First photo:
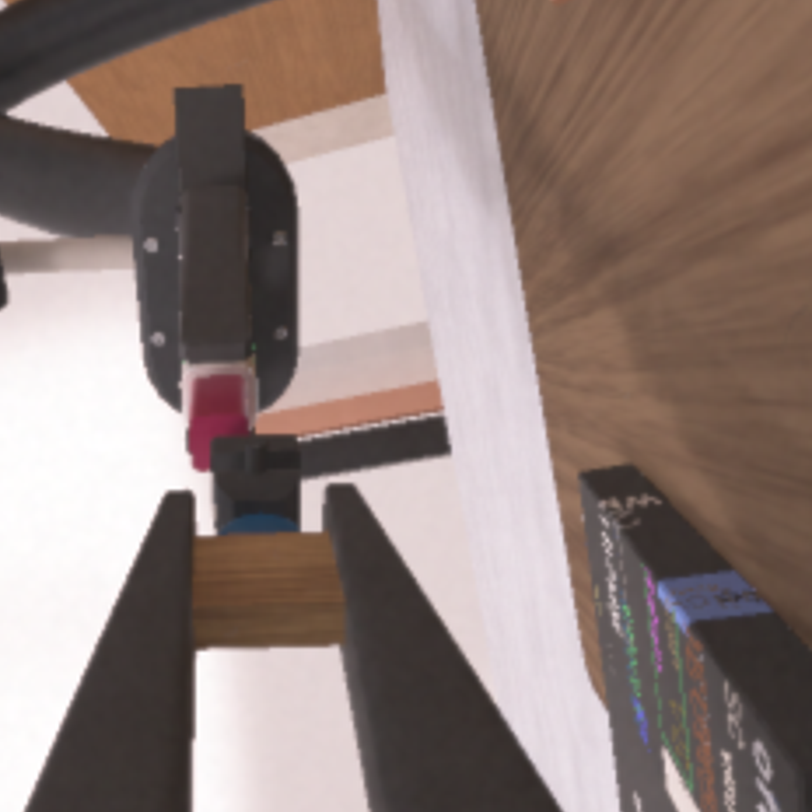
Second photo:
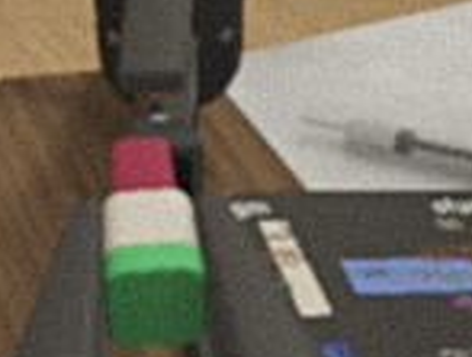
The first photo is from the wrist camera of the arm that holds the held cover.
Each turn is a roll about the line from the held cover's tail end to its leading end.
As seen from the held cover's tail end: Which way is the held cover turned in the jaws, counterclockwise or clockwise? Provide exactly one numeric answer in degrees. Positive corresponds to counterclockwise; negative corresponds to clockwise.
0

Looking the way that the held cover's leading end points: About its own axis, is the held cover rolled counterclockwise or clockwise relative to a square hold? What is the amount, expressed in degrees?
0 degrees

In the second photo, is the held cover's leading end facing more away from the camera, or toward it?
Toward
